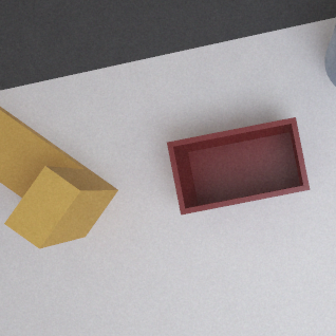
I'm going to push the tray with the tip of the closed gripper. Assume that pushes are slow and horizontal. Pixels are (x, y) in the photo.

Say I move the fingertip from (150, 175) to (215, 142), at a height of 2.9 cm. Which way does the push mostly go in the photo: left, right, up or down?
right

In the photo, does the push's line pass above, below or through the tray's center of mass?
Above it

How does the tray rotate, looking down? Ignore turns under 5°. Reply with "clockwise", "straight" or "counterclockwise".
clockwise
